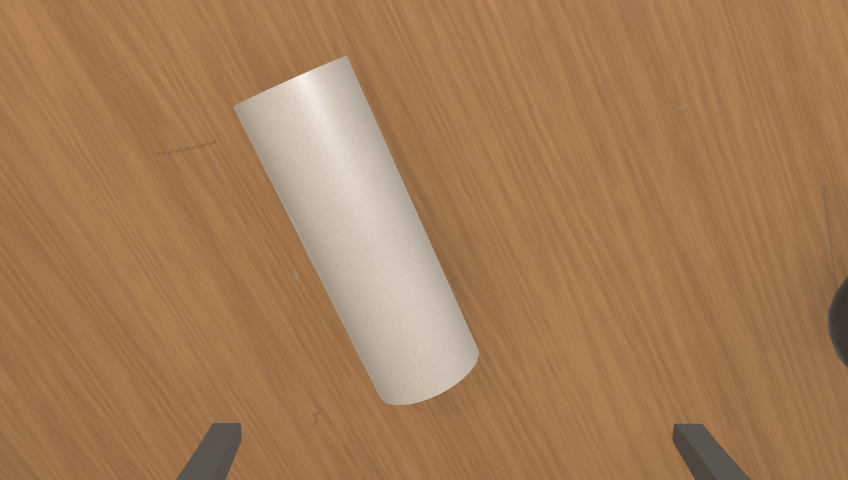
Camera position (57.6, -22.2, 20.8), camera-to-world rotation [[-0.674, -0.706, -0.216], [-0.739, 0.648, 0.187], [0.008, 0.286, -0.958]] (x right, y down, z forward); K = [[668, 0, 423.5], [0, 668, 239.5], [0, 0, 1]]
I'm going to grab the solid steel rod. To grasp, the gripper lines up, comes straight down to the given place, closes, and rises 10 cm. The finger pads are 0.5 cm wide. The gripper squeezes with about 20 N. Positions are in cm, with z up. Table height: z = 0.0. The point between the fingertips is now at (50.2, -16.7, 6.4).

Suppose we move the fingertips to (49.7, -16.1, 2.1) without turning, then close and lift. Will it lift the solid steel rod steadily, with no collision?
No

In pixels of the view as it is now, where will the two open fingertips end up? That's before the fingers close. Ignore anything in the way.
(276, 376) and (618, 377)

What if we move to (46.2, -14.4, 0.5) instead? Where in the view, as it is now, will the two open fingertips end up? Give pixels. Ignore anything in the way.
(323, 448) and (625, 449)

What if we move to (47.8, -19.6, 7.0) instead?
(393, 439) and (839, 439)

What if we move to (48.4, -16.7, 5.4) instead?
(302, 454) and (700, 454)

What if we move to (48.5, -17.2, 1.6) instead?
(328, 371) and (660, 371)

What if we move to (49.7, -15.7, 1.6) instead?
(269, 377) and (602, 378)

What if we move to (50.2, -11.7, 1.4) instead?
(175, 436) and (495, 436)
